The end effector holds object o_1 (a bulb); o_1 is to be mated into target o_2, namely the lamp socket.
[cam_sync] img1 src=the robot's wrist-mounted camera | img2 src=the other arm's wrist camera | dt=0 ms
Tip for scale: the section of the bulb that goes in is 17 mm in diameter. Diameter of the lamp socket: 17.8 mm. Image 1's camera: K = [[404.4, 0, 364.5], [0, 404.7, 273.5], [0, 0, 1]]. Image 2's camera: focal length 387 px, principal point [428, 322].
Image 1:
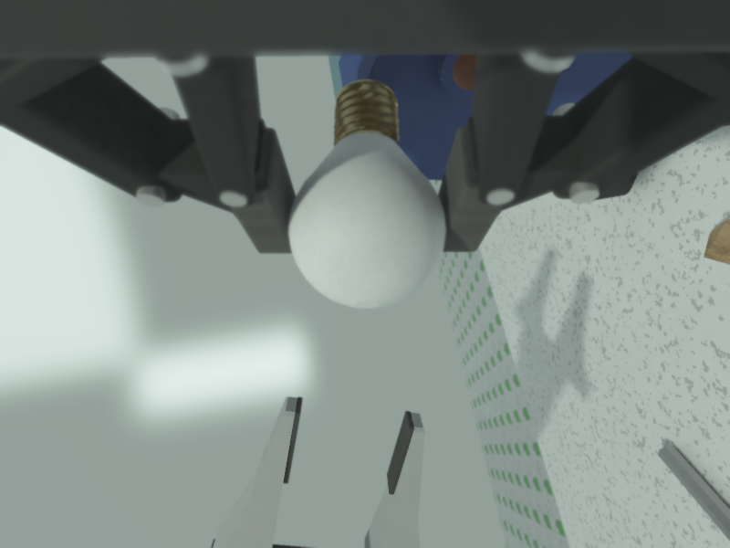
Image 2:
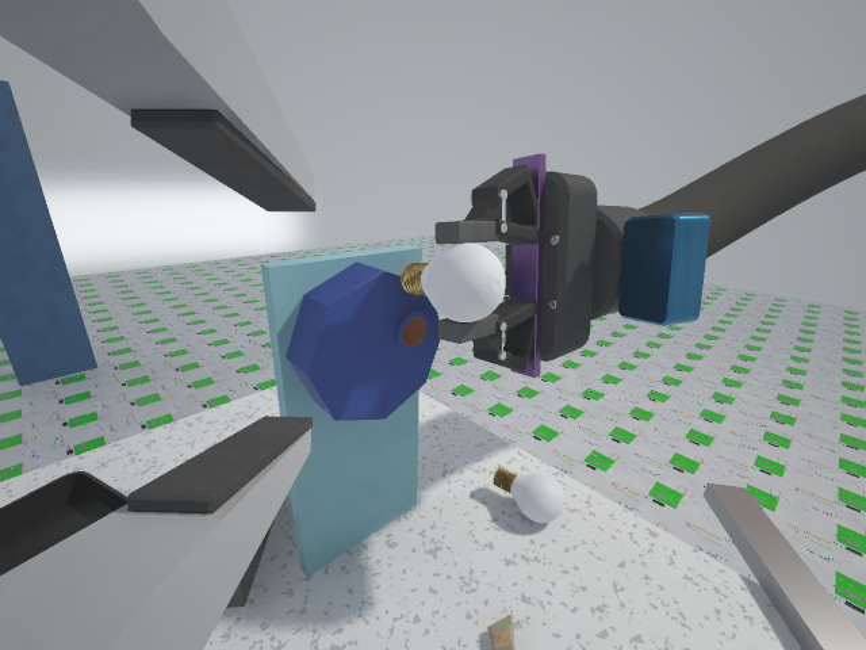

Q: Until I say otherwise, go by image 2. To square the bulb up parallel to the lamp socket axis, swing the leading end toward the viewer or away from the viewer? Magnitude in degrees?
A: 4 degrees toward
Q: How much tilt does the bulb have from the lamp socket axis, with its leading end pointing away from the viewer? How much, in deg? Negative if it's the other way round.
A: 4
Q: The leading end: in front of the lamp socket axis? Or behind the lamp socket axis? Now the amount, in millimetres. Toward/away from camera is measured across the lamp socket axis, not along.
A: 18.8 mm in front
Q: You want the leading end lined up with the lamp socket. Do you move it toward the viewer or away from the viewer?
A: Away
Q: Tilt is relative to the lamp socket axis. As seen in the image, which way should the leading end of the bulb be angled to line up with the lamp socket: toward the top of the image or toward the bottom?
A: top
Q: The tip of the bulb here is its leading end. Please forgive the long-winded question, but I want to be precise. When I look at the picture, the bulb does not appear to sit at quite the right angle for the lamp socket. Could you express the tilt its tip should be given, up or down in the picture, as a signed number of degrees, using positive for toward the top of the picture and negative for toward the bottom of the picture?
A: +8°
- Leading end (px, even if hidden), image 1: [366, 102]
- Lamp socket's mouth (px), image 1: [486, 63]
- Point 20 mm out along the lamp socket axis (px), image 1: [508, 124]
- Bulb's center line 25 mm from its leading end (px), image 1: [366, 182]
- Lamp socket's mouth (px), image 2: [414, 331]
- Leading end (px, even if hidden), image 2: [412, 278]
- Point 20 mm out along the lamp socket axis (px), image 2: [438, 343]
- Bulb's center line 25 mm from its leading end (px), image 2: [445, 281]
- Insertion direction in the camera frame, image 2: [-0.66, -0.28, 0.69]
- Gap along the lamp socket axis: 2.2 mm
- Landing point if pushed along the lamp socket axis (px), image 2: [409, 277]
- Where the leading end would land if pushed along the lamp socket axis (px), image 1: [364, 96]
